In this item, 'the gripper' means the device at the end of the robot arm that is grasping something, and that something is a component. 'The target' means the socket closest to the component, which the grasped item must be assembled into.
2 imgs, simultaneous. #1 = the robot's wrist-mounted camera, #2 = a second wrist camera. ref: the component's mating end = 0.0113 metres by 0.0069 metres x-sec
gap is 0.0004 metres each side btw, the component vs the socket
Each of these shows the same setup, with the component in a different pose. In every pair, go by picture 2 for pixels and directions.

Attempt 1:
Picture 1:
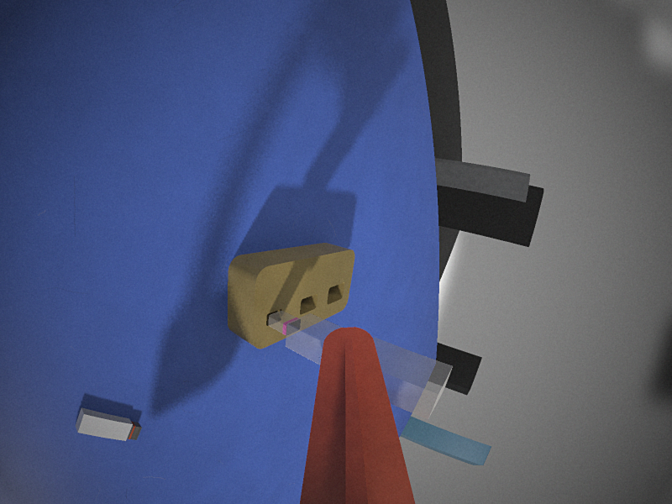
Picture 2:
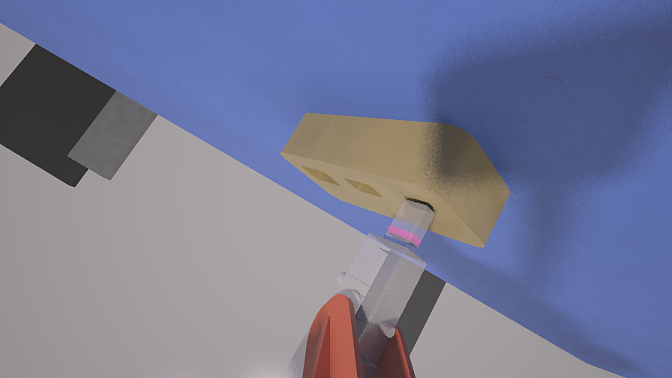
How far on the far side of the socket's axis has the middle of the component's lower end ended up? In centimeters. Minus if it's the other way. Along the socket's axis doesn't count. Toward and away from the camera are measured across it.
0.0
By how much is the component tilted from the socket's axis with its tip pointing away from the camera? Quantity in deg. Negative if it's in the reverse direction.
-0.2
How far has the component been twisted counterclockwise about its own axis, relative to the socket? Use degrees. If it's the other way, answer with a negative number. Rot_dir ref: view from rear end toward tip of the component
0.0
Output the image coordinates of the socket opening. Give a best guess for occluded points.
(420, 204)
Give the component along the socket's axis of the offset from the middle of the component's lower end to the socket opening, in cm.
0.1 cm

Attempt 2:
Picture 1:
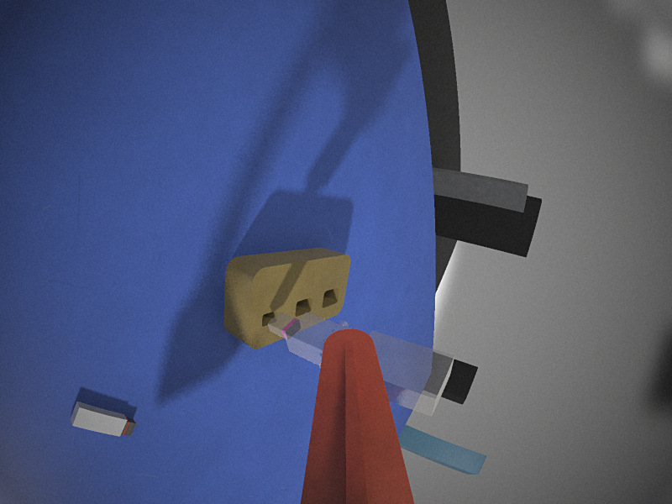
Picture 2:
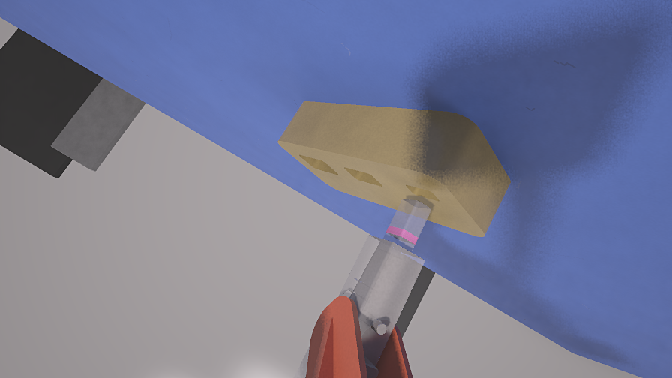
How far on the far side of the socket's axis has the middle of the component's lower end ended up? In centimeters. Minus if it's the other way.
0.0
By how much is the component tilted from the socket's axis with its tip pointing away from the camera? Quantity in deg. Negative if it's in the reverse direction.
-2.8
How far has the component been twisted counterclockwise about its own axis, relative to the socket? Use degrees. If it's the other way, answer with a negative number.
22.4
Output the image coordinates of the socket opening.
(422, 193)
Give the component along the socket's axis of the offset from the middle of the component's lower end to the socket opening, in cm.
0.5 cm

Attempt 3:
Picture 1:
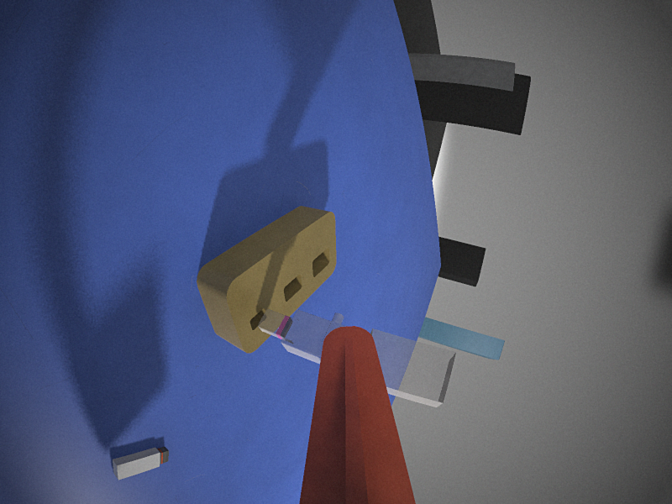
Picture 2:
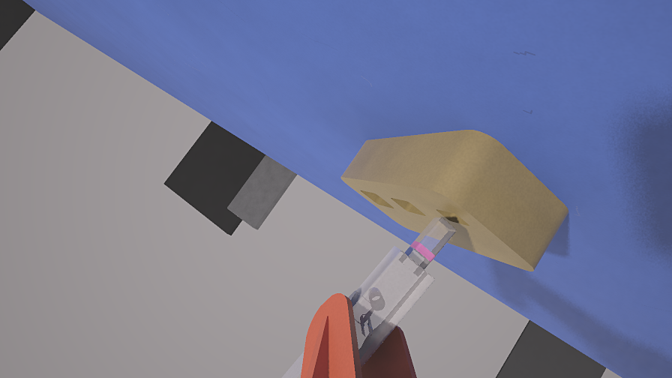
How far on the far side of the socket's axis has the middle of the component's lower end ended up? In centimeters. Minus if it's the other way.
0.1
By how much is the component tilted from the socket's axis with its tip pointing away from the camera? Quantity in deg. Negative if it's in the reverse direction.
-3.5
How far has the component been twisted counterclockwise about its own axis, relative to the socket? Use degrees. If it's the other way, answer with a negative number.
20.6
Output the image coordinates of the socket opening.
(452, 217)
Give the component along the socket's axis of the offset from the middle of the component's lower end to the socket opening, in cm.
0.3 cm

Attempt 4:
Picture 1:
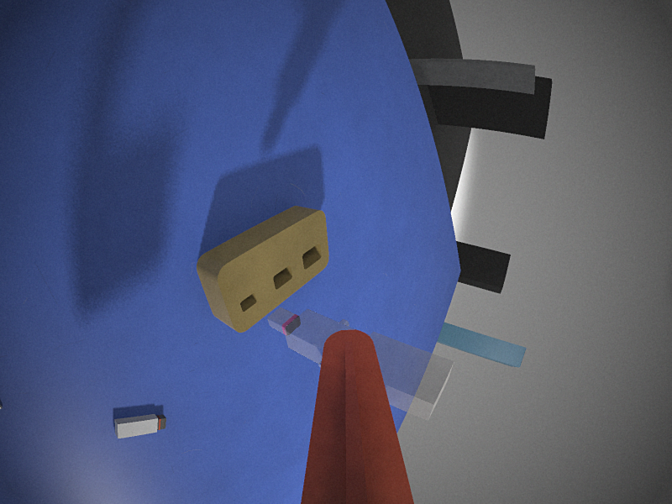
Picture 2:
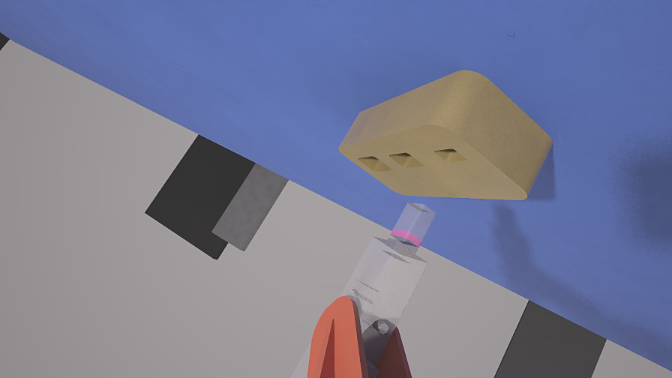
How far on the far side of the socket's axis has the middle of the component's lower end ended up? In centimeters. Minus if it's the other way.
0.0
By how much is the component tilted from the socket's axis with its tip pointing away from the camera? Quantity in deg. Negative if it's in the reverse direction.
0.0
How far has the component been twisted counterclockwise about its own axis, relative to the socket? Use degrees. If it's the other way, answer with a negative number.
0.0
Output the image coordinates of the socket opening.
(449, 155)
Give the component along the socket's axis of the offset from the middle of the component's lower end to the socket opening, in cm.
2.3 cm

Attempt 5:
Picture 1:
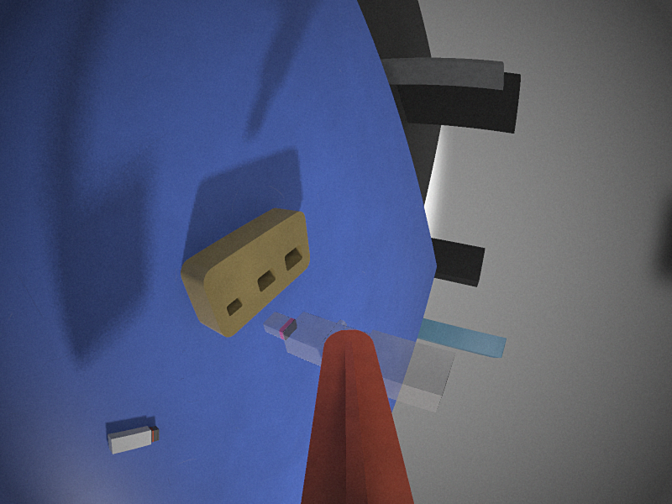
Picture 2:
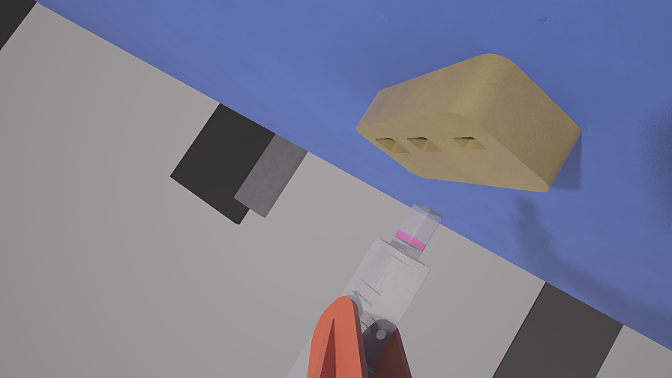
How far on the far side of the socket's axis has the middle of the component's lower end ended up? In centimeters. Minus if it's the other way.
0.0
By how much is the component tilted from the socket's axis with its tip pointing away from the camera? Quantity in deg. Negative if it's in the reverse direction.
0.0
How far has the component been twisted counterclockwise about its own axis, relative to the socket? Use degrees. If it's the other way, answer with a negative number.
0.0
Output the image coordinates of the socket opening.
(469, 143)
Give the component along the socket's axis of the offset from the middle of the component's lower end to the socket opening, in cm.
2.9 cm
